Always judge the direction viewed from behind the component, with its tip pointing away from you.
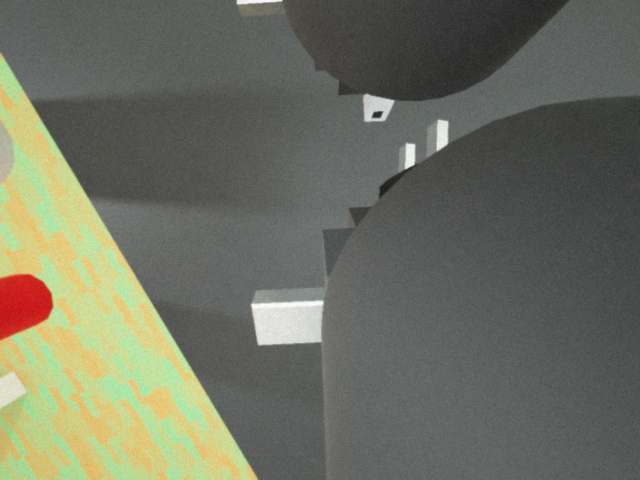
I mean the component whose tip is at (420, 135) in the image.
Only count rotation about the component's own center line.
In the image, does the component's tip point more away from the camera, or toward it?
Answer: away
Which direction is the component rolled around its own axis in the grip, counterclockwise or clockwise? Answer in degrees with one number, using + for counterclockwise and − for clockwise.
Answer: -11
